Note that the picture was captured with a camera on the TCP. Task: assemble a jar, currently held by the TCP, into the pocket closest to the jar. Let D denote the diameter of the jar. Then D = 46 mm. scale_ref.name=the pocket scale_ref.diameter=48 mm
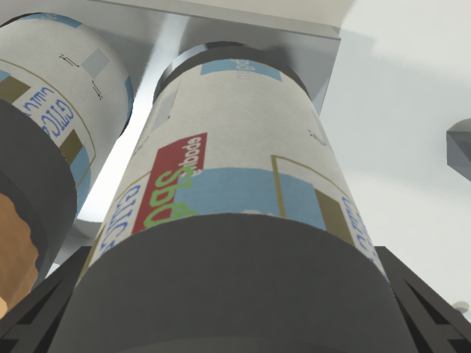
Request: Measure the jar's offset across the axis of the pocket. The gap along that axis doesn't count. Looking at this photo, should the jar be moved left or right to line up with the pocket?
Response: It should be moved left.
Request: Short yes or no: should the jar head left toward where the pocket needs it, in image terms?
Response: Yes
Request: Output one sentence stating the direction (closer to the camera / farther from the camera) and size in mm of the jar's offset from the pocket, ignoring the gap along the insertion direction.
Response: The jar is 4.8 mm closer to the camera.
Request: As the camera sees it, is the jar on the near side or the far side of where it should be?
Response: the near side
